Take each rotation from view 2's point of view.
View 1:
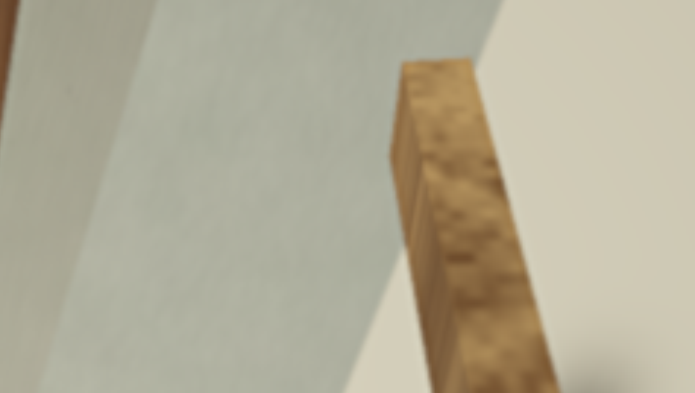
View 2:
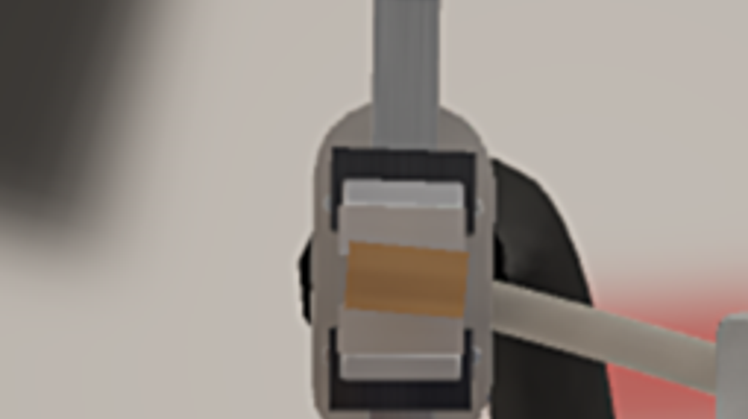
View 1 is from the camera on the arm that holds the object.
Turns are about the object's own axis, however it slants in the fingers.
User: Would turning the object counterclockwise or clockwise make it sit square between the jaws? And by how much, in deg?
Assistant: Counterclockwise, 4°
